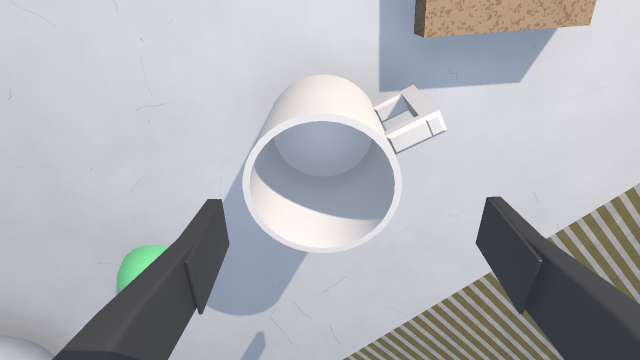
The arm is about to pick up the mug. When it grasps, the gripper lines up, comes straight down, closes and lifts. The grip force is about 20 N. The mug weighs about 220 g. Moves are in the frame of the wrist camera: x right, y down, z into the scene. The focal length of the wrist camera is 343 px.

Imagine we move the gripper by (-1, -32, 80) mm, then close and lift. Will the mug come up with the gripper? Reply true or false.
false
